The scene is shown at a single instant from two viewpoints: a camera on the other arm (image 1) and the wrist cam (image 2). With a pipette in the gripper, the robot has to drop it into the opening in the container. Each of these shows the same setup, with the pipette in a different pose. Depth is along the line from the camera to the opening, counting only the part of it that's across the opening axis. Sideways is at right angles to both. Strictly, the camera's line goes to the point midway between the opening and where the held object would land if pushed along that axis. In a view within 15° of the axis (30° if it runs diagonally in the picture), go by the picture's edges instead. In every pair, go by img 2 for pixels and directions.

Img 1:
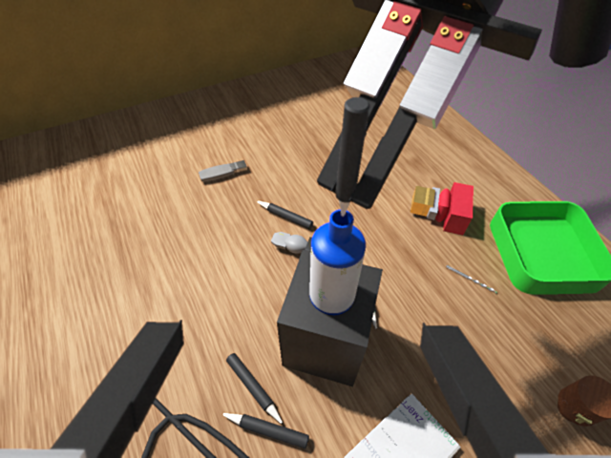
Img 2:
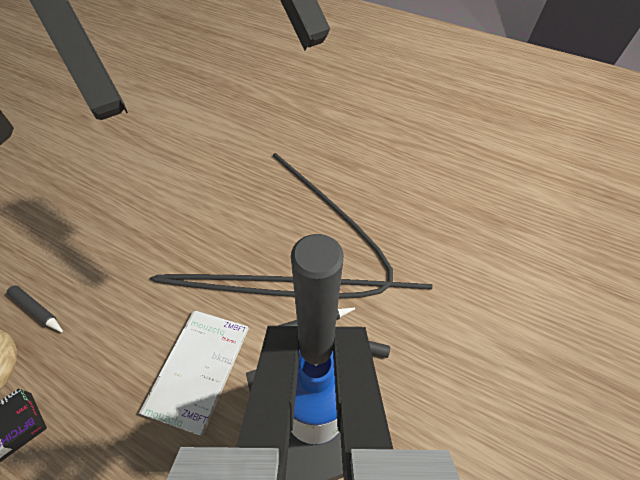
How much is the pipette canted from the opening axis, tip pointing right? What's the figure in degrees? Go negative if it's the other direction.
0
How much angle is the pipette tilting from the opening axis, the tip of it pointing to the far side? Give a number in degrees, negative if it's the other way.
0
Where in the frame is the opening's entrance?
[315, 362]
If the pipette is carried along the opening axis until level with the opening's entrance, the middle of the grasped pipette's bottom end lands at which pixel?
[316, 364]
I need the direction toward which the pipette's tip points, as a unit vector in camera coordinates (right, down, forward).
[-0.01, 0.57, 0.82]

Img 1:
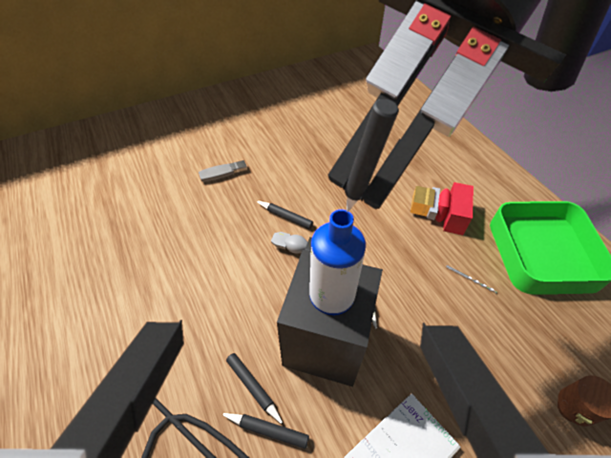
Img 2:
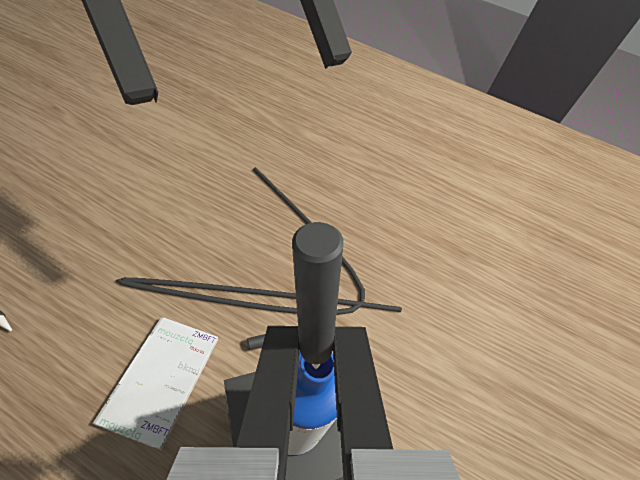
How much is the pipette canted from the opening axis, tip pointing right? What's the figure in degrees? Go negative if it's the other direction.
+8
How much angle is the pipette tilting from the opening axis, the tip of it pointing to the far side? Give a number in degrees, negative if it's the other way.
+3
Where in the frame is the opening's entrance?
[318, 363]
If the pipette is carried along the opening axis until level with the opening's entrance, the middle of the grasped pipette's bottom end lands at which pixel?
[314, 370]
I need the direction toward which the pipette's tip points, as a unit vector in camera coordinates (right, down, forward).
[-0.01, 0.62, 0.79]

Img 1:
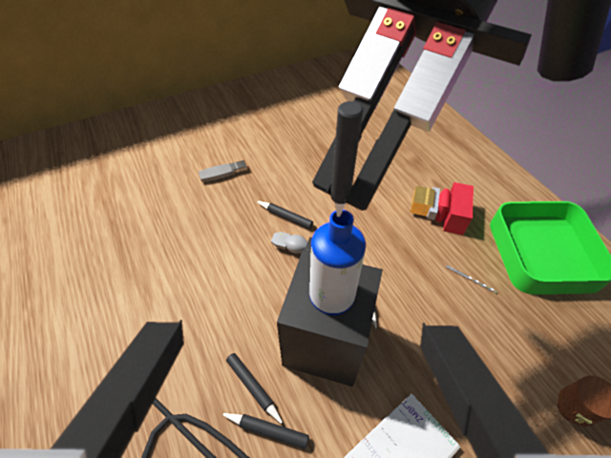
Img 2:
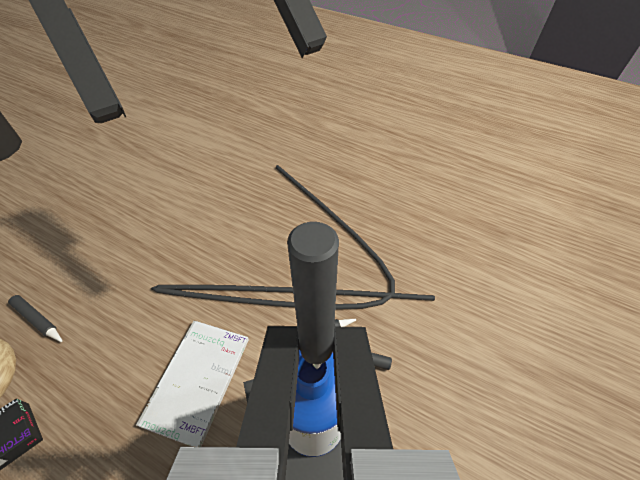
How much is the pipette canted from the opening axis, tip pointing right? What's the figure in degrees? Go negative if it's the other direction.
+1
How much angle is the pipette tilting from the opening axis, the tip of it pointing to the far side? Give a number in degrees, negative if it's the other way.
-1
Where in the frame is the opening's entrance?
[311, 367]
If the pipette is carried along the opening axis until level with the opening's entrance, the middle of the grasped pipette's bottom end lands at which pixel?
[317, 367]
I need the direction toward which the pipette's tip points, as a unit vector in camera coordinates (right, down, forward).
[0.01, 0.62, 0.78]

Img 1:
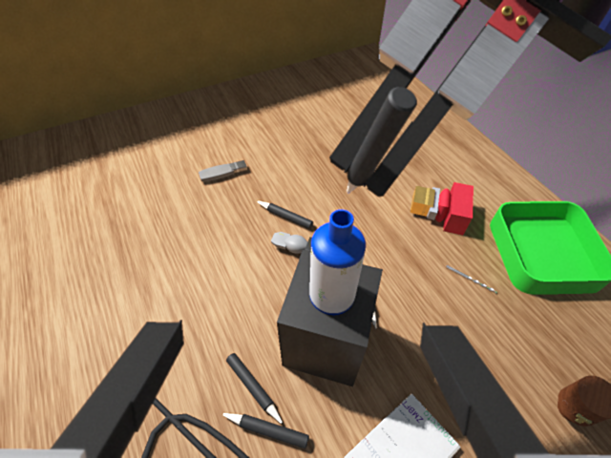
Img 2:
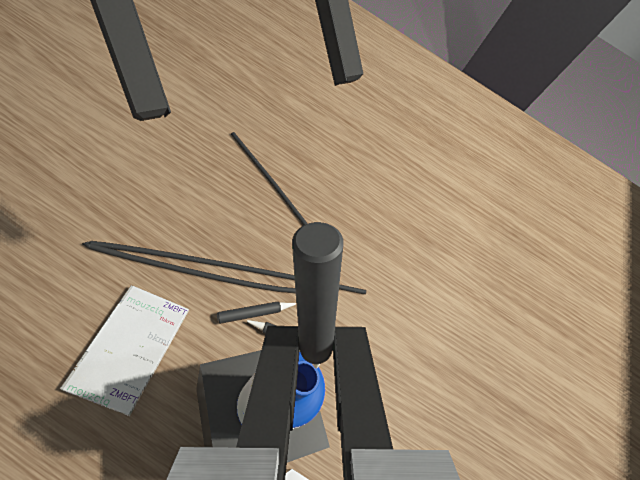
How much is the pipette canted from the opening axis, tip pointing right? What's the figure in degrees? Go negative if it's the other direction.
+16
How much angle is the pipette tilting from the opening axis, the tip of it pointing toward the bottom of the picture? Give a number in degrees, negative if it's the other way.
+8
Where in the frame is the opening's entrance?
[304, 377]
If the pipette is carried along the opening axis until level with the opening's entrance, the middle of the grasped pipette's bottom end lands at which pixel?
[300, 377]
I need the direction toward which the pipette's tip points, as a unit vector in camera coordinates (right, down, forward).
[-0.01, 0.62, 0.79]

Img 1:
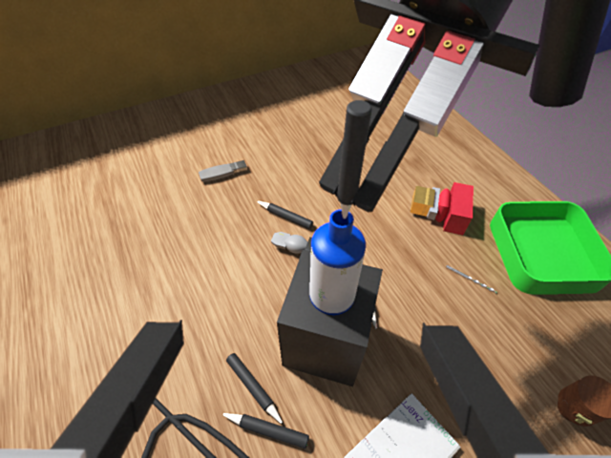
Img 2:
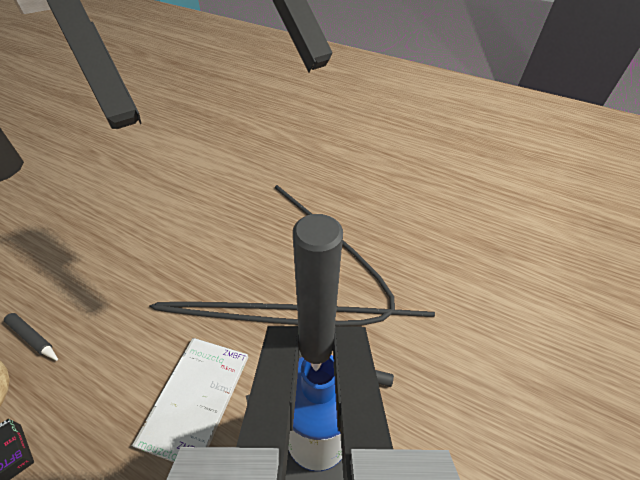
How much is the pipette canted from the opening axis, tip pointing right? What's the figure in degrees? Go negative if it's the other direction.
0
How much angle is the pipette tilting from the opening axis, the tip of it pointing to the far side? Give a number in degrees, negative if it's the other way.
0
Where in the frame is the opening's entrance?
[319, 369]
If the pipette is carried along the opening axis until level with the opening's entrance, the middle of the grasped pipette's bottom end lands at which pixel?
[315, 369]
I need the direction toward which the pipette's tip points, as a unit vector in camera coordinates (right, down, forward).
[-0.01, 0.65, 0.76]
